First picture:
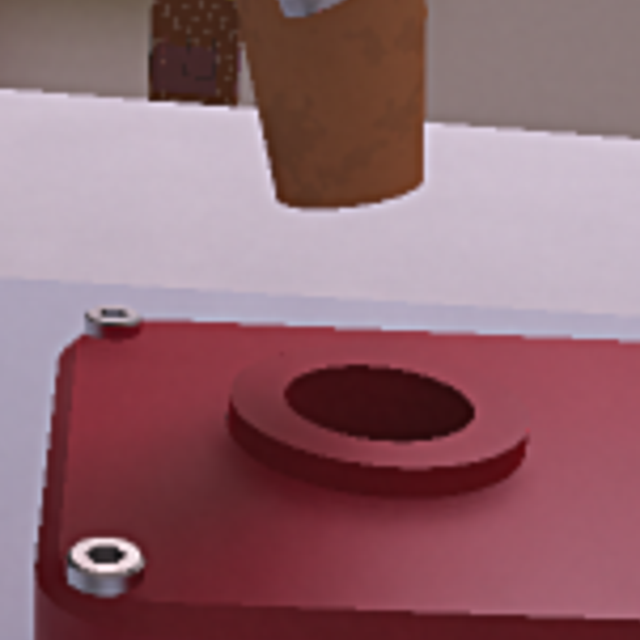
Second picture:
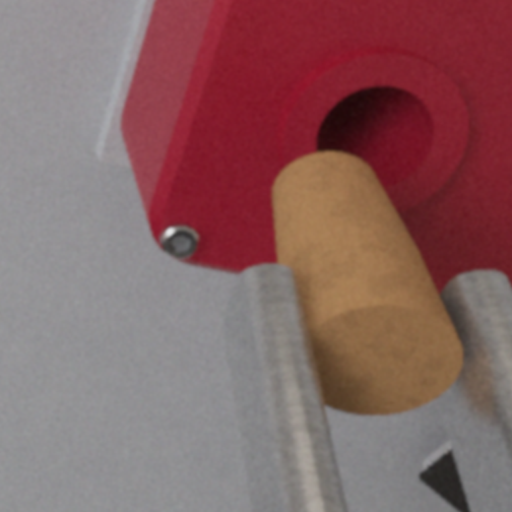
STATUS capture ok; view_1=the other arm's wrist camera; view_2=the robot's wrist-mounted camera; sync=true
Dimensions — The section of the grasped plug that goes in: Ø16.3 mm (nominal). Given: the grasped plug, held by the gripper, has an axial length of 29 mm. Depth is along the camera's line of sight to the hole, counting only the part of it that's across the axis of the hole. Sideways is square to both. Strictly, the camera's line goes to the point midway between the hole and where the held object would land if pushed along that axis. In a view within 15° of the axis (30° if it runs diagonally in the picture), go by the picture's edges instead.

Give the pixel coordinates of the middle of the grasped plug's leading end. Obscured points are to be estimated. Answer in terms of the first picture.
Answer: (349,188)
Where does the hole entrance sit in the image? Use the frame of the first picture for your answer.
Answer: (379,401)
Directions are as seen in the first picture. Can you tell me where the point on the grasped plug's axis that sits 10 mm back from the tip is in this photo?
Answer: (338,78)
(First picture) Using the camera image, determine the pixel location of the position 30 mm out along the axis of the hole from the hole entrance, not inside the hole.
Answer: (423,62)
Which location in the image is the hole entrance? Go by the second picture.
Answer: (374,138)
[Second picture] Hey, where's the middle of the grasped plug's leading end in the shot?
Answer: (324,192)
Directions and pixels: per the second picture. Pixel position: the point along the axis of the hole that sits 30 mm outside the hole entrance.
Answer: (466,245)
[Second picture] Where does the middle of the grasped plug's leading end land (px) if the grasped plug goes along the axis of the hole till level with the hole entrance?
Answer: (290,141)
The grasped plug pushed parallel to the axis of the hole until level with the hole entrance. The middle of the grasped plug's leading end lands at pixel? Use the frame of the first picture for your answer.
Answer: (331,350)
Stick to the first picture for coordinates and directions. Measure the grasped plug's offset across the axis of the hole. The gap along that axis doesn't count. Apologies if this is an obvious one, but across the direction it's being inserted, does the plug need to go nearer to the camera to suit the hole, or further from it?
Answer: nearer
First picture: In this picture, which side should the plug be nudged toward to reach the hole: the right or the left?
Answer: It should be nudged toward the right.
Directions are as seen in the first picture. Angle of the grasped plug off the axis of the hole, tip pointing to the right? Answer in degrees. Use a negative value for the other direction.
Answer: 12
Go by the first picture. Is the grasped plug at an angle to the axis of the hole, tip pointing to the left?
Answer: no
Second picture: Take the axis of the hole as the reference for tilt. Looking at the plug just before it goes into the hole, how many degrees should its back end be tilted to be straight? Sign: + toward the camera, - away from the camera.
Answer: +5°
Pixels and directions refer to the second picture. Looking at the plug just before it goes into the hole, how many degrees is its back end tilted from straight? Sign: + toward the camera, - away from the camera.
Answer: -5°
